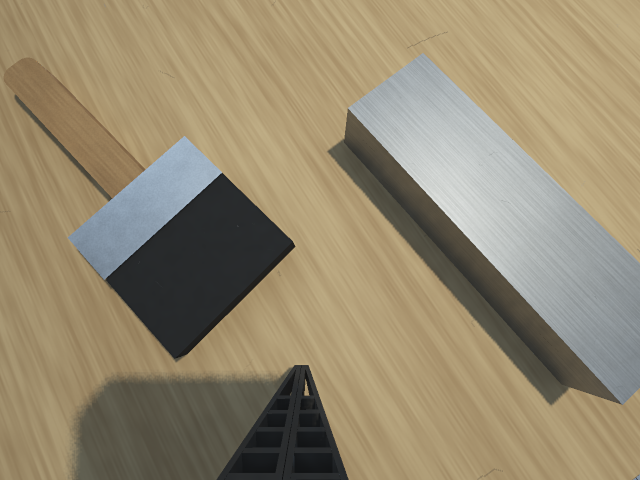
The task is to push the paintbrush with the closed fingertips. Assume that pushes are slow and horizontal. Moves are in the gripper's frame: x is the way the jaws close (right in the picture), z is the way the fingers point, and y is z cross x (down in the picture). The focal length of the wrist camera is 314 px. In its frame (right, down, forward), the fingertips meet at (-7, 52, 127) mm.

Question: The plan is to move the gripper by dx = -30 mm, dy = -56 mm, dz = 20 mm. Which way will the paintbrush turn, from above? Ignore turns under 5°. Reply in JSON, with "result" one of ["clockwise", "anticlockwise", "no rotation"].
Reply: {"result": "anticlockwise"}
